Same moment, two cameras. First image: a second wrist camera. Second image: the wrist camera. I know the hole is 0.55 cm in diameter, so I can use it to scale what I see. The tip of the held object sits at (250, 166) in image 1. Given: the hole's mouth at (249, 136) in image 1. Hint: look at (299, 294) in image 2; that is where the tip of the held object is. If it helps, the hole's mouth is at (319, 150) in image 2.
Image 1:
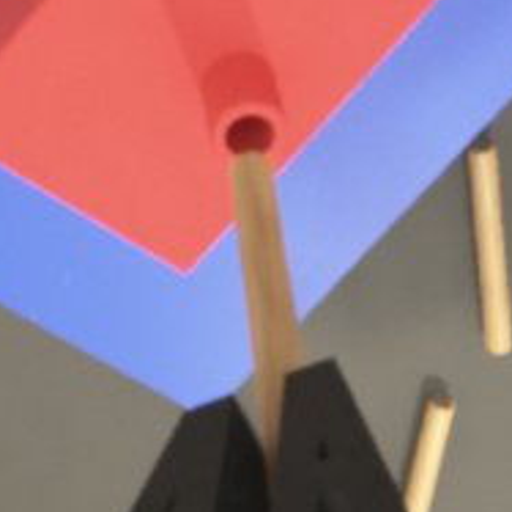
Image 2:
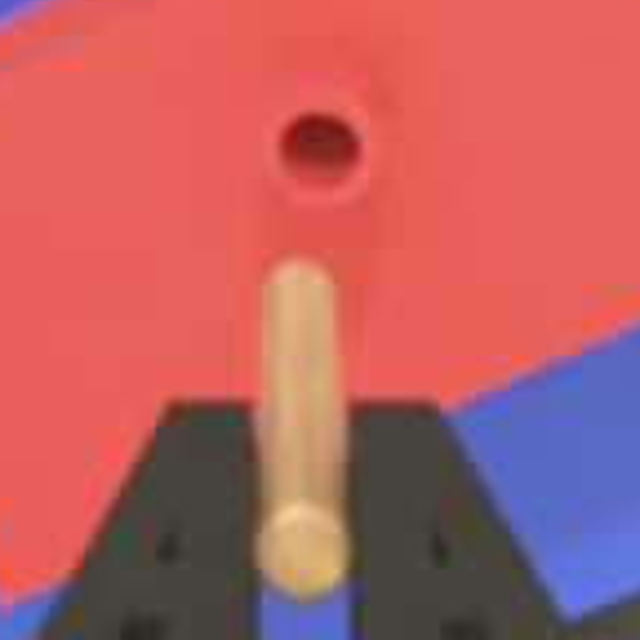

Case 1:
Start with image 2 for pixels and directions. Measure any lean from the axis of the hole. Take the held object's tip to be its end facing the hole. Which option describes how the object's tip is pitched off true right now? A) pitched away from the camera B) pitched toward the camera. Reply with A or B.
A

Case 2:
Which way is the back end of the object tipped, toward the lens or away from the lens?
Toward the lens

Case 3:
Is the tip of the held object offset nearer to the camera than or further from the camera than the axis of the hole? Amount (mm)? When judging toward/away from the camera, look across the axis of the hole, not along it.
5 mm further

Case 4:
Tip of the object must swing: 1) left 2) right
2

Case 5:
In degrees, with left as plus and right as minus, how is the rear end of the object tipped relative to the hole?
-3°

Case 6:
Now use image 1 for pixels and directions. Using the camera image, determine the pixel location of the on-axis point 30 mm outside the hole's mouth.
(291, 328)

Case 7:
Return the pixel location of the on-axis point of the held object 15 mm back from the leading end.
(267, 285)

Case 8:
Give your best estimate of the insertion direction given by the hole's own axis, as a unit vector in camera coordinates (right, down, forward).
[-0.10, -0.39, 0.91]

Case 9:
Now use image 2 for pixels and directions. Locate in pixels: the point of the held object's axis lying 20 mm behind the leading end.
(301, 403)

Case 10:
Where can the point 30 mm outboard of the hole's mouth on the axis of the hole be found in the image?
(283, 353)

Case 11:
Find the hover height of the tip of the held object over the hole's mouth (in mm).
12

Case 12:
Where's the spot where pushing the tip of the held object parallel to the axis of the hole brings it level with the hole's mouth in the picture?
(312, 218)

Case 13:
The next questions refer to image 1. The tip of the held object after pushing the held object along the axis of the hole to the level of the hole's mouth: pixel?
(236, 100)
